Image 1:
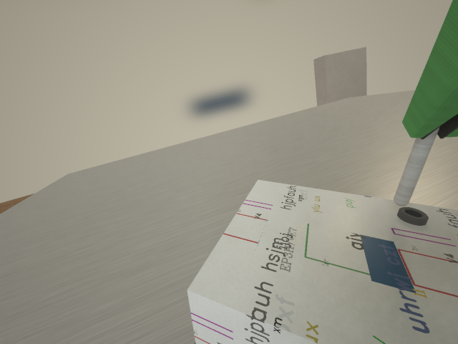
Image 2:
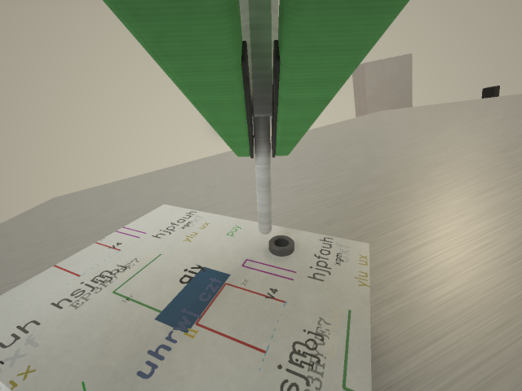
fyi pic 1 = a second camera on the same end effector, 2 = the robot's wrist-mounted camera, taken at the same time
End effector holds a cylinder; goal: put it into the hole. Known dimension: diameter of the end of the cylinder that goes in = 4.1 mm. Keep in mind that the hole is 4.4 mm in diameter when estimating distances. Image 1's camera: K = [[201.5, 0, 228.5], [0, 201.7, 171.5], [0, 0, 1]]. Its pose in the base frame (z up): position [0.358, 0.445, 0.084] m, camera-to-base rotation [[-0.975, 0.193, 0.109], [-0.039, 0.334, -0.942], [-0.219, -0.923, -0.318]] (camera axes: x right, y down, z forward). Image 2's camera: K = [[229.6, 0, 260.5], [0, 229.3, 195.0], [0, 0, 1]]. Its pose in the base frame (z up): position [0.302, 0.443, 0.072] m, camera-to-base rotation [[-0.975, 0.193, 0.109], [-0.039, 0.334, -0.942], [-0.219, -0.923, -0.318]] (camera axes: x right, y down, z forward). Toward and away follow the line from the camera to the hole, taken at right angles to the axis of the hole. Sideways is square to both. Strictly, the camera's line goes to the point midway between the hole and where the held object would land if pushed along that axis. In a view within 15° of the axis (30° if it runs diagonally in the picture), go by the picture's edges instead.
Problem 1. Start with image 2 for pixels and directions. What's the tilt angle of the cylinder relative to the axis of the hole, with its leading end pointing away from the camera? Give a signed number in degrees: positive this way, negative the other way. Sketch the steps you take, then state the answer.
If it were straight, the cylinder would be seen about 57° from end-on
It's seen about 55° from end-on
Its back end leans 57 - 55 = 2° closer to the camera, so its leading end points farther from the camera
Final answer: 2
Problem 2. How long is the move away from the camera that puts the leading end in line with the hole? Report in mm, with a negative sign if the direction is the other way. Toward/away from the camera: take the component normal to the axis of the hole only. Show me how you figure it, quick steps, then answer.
Image 2: leading end at [265, 232], hole at [281, 241]
Image 1: leading end at [399, 204], hole at [413, 212]
Let g be the gap along the axis, d the offset away from image 2's camera, and s the offset to the right in image 2
s ≈ -4.8 mm
In image 2 it looks 2.4 mm out along the axis: 0.82 g + 0.58 d + 0.02 s = 2.4
In image 1 it looks -4.1 mm across the axis (right is positive): -0.7 d + 0.71 s = -4.1
Solving: g = 2.3 mm, d = 1.0 mm
Final answer: -1.0
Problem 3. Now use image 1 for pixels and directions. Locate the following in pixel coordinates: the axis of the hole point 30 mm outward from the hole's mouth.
[450, 123]
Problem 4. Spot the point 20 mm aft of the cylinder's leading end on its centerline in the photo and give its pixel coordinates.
[421, 149]
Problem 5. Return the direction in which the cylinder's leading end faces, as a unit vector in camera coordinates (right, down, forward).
[0.04, 0.90, 0.43]
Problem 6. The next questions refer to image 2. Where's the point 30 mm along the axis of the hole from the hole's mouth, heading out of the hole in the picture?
[282, 140]
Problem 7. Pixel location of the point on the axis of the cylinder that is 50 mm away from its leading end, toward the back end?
[258, 32]
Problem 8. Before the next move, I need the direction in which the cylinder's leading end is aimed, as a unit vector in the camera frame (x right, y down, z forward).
[0.04, 0.90, 0.43]
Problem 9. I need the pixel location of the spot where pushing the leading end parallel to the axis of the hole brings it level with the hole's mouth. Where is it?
[265, 239]
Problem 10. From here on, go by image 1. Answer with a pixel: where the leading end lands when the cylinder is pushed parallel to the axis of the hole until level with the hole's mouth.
[397, 211]
